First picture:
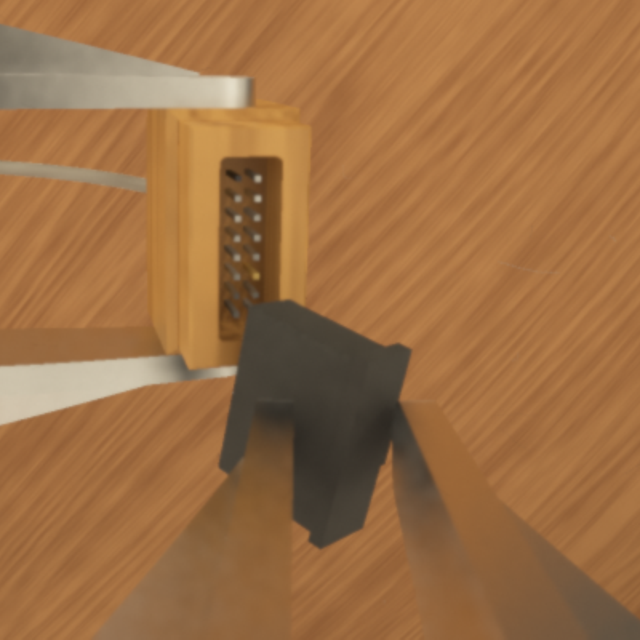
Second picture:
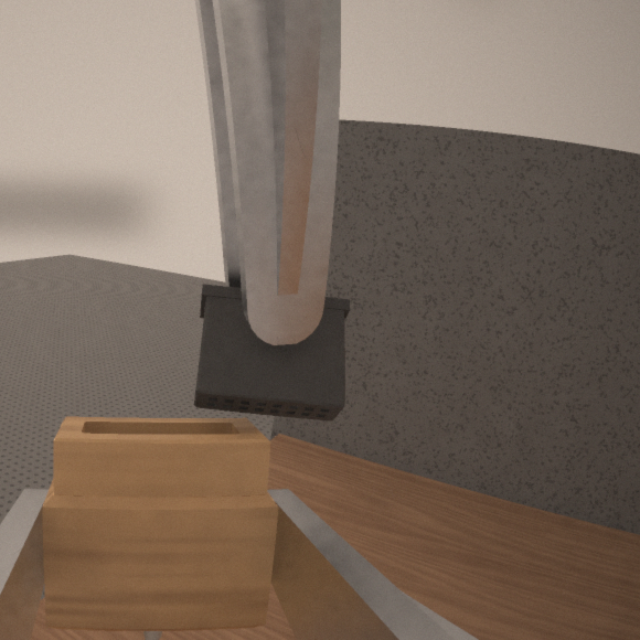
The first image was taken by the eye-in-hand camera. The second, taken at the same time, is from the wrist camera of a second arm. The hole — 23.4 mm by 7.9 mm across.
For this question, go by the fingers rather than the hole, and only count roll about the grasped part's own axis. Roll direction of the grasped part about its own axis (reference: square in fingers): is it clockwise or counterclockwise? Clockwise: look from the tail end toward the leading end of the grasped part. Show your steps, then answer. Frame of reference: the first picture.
Across its leading end, its midline runs from [237, 462] to [269, 300]
Square in the fingers, that would run from [253, 454] to [251, 306]
So it's rolled about 15° clockwise
Final answer: clockwise

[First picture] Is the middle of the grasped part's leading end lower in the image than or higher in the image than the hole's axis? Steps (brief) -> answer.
Leading end at [252, 385], hole at [250, 250]
Gap along the axis ≈ 3.1 mm
Pushed straight in, it lands at [246, 376]
Its miss has a component of 124.9 px down in the image
Scale that way ≈ 7.52 px/mm
Offset = 124.9 / 7.52 = 16.6 mm
Final answer: lower

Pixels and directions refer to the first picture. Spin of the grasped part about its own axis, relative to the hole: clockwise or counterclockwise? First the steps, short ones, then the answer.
Across its leading end, its midline runs from [237, 462] to [269, 300]
Matched to the hole, that would run from [245, 458] to [261, 302]
So it's rolled about 7° clockwise
Final answer: clockwise

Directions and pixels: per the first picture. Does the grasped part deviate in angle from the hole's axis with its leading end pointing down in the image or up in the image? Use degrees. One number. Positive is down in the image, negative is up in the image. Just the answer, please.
-9

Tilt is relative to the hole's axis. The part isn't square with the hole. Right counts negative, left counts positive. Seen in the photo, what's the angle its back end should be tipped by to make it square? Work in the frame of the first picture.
29°

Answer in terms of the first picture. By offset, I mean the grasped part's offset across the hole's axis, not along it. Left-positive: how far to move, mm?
-0.7 mm

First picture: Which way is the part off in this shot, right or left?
It's off to the left.

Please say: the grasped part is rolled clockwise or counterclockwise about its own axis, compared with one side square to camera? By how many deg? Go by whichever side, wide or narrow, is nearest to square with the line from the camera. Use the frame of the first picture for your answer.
counterclockwise, 32°
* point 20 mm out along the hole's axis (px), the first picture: [298, 297]
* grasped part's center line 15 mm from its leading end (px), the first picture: [342, 439]
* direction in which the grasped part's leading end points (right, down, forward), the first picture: [-0.72, -0.25, 0.64]
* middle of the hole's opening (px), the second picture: [160, 428]
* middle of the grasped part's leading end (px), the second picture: [268, 408]
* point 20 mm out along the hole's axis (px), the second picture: [162, 296]
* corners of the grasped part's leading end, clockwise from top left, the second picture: [195, 391], [346, 406], [333, 422], [193, 408]
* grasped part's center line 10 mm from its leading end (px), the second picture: [271, 349]
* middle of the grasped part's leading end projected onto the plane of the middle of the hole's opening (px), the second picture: [267, 427]
